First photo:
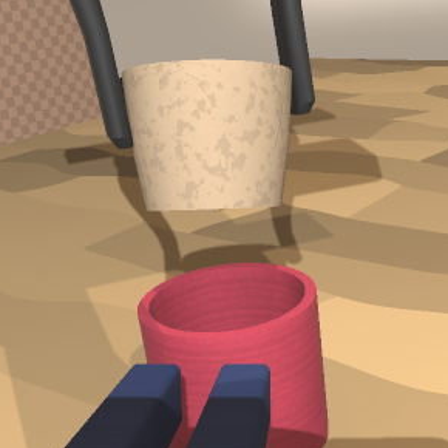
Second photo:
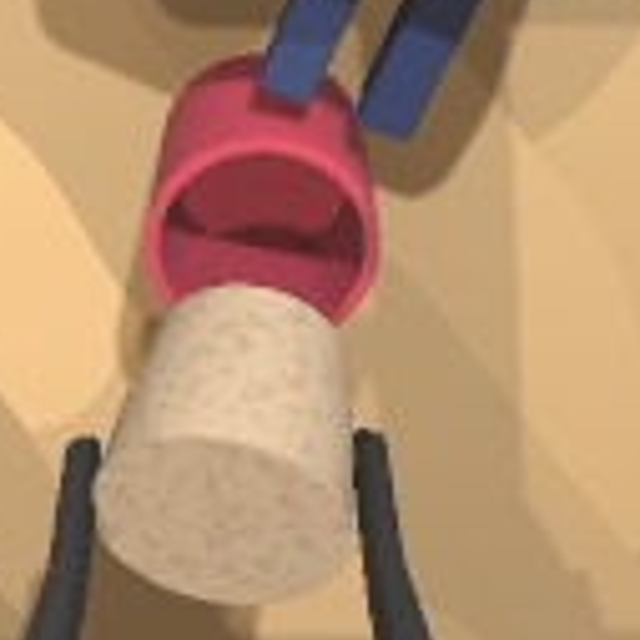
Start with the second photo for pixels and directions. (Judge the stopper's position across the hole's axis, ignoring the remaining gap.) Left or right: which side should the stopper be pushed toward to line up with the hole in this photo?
right
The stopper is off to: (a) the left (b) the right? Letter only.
a
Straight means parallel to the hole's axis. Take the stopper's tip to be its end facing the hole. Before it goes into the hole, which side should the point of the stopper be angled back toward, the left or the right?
It should be angled back toward the left.
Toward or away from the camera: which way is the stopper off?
Away from the camera
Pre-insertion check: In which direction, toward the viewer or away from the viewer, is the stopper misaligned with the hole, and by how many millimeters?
Away from the viewer, 6.2 mm
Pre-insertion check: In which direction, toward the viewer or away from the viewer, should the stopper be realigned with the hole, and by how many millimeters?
Toward the viewer, 6.2 mm
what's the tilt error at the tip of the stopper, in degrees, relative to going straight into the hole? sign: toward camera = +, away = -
+15°
